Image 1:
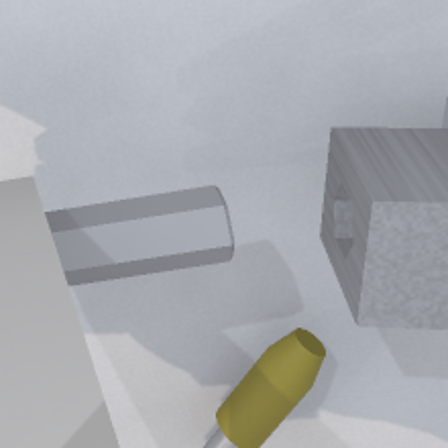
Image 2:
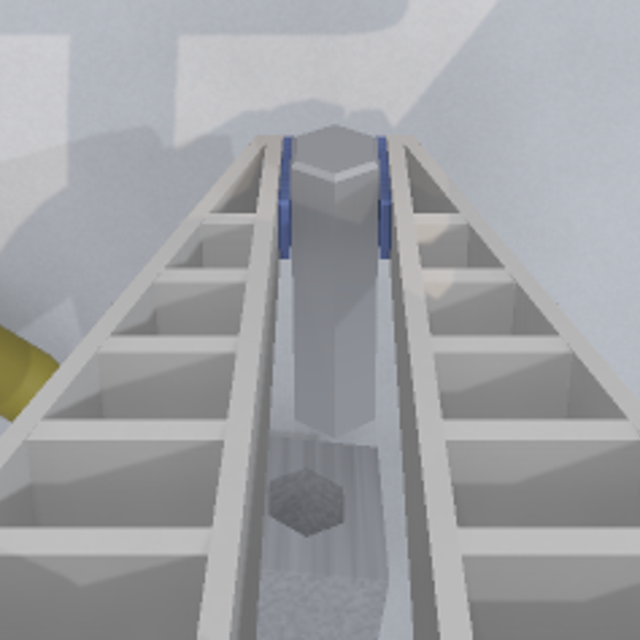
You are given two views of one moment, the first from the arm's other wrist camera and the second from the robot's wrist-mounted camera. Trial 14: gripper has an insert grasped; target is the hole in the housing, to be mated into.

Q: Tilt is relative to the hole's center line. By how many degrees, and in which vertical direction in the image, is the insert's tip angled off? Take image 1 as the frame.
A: 10° up
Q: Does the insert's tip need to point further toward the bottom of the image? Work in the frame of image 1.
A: Yes
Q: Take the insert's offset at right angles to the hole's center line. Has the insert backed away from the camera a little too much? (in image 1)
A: No
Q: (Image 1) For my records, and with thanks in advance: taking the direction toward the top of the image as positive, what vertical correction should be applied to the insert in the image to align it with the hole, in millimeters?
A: +0.7 mm
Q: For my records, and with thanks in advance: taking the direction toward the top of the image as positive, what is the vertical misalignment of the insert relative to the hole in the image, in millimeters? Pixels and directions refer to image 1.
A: -0.7 mm
